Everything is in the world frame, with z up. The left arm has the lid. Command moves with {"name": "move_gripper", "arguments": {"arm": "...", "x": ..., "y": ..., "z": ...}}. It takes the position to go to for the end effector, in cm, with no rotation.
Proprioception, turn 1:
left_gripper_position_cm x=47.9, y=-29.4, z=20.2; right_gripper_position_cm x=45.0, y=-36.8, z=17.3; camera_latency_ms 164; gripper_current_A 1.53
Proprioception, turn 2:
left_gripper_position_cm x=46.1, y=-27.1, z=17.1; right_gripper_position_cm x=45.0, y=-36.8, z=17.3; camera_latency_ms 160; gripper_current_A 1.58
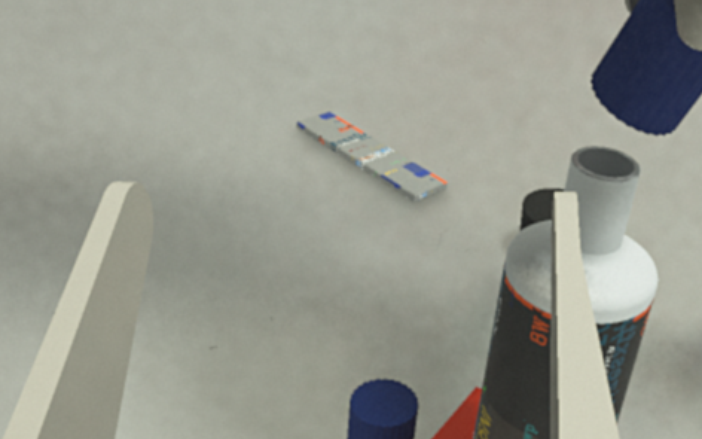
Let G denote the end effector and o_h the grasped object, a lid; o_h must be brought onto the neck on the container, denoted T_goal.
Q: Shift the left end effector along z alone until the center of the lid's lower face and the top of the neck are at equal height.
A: {"name": "move_gripper", "arguments": {"arm": "left", "x": 46.1, "y": -27.1, "z": 15.5}}
